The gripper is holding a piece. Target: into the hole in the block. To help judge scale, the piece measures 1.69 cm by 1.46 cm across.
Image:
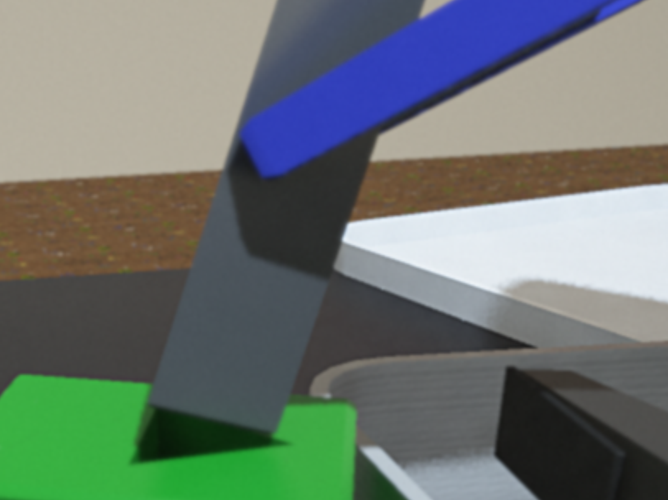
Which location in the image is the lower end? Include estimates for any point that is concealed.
(196, 409)
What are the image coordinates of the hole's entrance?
(193, 435)
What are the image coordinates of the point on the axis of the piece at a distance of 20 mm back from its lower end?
(248, 251)
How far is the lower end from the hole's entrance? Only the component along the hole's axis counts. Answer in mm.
3.4 mm
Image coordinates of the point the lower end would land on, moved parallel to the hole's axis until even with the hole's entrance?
(196, 435)
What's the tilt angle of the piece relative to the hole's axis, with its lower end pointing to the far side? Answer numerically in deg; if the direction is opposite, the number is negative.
-9.6
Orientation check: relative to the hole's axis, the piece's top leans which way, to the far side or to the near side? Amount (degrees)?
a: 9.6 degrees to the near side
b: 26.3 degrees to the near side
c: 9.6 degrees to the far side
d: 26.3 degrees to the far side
c
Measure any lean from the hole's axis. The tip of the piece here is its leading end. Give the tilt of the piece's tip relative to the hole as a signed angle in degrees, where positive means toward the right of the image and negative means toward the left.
-16.6°
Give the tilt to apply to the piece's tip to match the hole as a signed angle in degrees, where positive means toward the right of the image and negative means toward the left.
+16.6°
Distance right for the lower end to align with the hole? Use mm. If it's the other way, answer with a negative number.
-0.3
